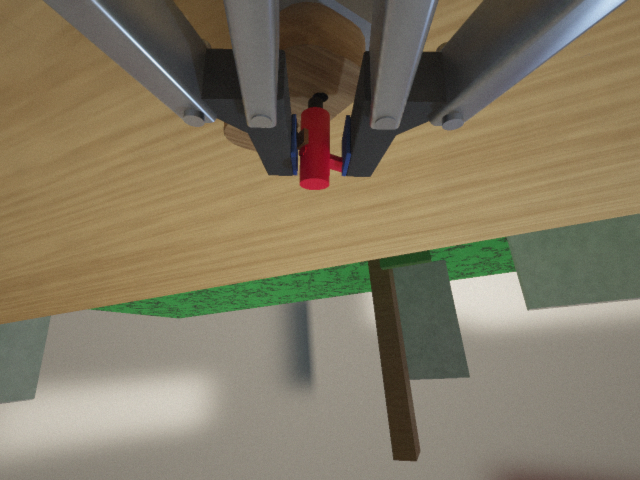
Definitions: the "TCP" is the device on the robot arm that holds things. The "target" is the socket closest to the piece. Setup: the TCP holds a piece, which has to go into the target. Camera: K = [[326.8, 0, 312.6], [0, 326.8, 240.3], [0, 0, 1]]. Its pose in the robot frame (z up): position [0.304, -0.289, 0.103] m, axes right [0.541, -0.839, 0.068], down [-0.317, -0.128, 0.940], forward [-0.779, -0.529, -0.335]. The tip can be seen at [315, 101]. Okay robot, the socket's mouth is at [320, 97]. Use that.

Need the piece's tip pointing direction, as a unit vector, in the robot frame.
[0.15, 0.00, -0.99]
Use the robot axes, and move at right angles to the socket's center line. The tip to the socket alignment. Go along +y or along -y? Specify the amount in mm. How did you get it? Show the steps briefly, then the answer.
Move right ≈ 1.6 mm, along [0.55, -0.83, 0.08]
Move farther from the camera ≈ 0.8 mm, along [-0.83, -0.55, -0.12]
y: 1.6 × -0.83 + 0.8 × -0.55 = -1.8 mm
Final answer: -y, 1.8 mm
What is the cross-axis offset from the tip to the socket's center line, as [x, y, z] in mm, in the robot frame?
[0.2, -1.7, 0.0]
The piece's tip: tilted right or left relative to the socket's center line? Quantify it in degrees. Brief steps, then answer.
Tip at [315, 101]
20 mm back along its center line: [314, 156]
If it were straight, that would be at [314, 156]
The difference has a component of 0.0 px right
At about 3.14 px/mm, that's 0.0 / 3.14 = 0.0 mm
Its rear end leans asin(0.0 / 20) = 0° that way
Final answer: 0°
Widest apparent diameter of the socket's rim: 16 px
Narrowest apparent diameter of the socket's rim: 10 px
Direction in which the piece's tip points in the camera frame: [0.01, -0.98, 0.22]
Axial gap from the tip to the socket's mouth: 2.0 mm
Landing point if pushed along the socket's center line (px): [315, 96]
